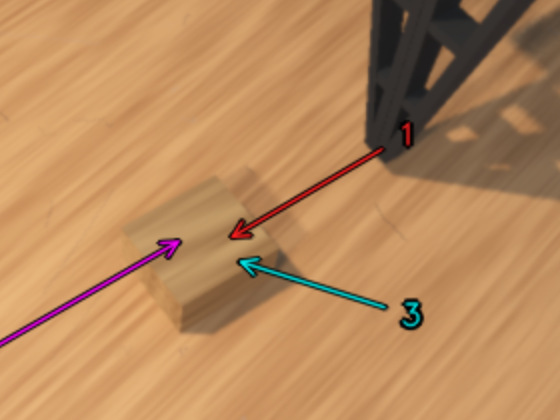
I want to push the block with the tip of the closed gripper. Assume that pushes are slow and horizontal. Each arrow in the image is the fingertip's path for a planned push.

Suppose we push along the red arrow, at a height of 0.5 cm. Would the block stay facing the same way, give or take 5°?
Yes.
